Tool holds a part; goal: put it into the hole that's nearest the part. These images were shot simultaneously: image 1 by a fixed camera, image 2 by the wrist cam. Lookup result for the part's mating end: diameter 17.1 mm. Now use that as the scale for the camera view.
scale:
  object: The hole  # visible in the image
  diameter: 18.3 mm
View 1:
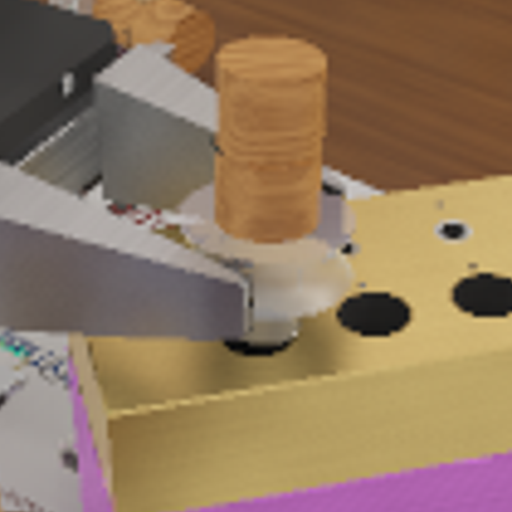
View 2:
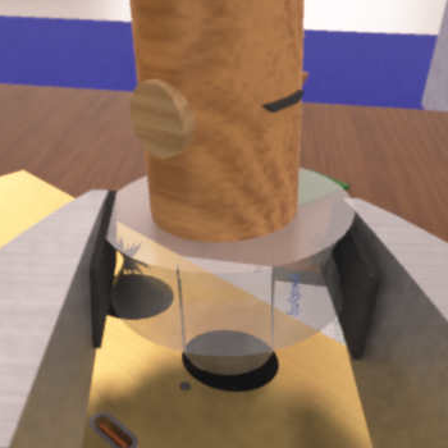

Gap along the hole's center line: 2 mm
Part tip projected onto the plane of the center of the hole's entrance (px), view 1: (263, 333)
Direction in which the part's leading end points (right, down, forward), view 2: [0.10, 0.85, 0.51]

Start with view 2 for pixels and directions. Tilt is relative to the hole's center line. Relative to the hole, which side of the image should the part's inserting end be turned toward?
Left
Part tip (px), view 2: (228, 346)
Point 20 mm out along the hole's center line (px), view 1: (256, 264)
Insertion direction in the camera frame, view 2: [-0.01, 0.86, 0.52]
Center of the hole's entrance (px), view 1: (258, 333)

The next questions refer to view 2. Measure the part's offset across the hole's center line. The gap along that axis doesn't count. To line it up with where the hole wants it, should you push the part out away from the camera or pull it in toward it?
Pull in

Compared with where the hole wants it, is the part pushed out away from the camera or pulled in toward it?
Pushed out
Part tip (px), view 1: (263, 326)
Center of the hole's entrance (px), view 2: (230, 358)

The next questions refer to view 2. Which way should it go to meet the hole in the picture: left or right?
Right

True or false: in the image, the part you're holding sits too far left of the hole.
True

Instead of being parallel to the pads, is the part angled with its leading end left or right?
Right
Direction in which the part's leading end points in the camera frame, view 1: [-0.06, 0.87, 0.48]
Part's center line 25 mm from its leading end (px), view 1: (266, 234)
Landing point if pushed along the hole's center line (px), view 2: (227, 354)
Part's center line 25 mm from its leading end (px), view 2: (224, 229)

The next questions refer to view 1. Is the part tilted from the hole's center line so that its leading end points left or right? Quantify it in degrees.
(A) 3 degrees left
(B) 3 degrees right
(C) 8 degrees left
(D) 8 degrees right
A
